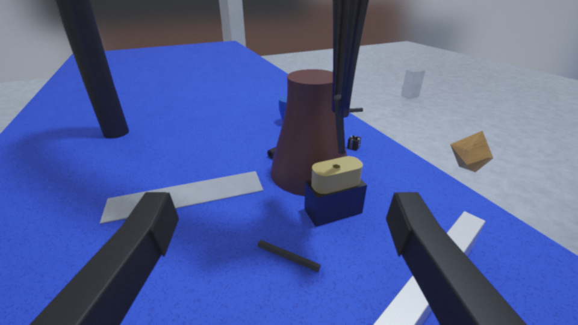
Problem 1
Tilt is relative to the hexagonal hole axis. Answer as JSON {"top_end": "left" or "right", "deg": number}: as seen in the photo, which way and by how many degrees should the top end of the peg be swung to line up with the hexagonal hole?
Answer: {"top_end": "right", "deg": 7.1}

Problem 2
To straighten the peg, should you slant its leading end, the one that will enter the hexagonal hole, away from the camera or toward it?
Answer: toward

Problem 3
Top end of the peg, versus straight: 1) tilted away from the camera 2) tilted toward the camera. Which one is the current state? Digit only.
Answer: 2

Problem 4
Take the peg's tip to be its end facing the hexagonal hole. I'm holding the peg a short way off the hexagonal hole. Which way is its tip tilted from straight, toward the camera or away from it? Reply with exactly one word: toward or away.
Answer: away

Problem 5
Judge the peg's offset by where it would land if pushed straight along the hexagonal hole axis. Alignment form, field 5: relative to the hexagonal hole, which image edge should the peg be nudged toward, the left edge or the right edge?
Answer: Left edge

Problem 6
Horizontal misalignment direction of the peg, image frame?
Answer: right

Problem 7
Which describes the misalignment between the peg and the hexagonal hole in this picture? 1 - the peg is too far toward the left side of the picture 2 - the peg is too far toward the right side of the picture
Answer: 2
